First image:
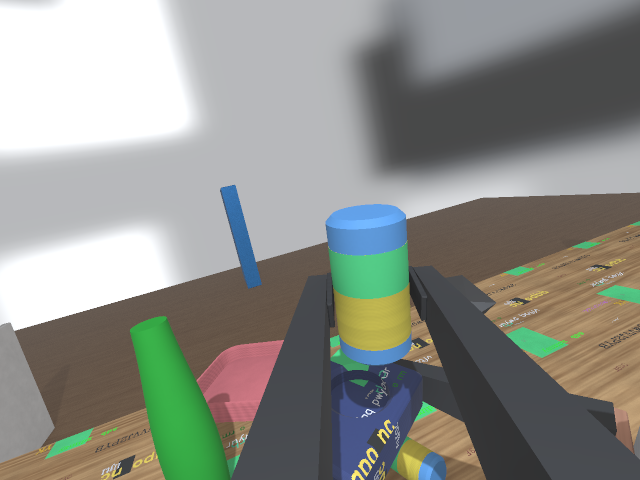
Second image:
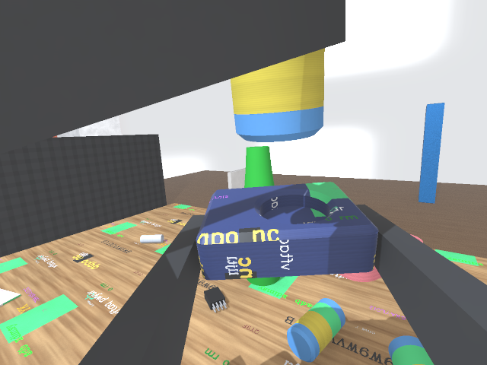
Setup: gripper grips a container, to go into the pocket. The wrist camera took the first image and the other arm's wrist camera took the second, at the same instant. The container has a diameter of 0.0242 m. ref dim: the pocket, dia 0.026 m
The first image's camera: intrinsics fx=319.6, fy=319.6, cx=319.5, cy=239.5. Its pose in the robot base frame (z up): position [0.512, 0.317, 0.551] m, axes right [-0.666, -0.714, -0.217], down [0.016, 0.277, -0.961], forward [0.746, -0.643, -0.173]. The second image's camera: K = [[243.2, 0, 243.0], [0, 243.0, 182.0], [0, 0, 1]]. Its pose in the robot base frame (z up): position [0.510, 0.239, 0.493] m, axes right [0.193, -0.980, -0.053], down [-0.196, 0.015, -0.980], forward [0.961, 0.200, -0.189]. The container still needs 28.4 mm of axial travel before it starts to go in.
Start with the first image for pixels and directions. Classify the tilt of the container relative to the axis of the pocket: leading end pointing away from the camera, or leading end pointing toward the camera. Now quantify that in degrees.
0°
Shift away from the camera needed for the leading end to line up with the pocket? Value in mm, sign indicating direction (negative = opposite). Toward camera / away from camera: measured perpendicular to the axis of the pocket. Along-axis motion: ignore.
+12.4
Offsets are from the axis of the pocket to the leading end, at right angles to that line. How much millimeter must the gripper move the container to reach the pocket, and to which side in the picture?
8.2 mm to the left
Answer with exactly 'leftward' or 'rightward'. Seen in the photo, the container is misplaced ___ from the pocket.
rightward
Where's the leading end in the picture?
(375, 346)
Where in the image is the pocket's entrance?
(356, 387)
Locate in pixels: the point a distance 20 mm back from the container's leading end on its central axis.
(371, 293)
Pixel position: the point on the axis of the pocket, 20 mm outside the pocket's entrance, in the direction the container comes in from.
(353, 345)
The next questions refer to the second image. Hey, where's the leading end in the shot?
(278, 135)
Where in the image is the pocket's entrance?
(293, 203)
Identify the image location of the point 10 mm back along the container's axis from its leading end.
(277, 98)
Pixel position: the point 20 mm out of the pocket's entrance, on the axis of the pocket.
(293, 151)
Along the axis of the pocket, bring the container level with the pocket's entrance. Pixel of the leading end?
(281, 222)
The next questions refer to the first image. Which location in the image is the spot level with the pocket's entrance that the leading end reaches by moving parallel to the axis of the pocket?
(379, 411)
